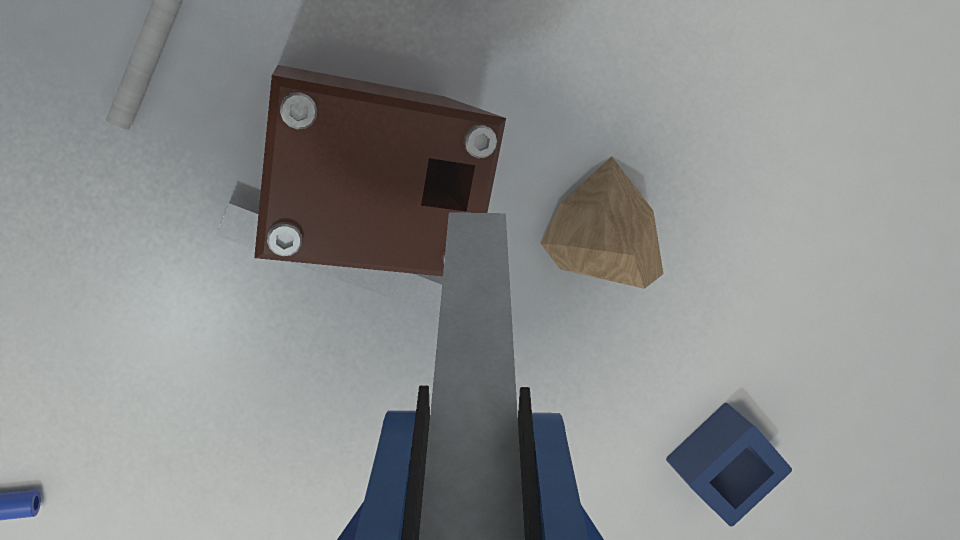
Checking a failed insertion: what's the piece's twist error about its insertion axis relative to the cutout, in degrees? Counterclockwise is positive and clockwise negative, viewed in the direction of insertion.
12°

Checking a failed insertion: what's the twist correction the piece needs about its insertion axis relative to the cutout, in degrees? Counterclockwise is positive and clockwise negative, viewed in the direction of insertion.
-12°

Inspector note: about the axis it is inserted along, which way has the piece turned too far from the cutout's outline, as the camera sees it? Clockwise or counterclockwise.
counterclockwise

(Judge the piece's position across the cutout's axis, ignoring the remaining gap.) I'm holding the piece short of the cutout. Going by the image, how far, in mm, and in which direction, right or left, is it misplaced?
0.7 mm, left

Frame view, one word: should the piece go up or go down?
up

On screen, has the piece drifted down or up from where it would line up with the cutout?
Down

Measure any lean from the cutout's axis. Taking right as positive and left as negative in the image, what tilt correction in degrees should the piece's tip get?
-15°

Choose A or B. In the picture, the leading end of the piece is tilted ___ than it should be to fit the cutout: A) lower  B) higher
B
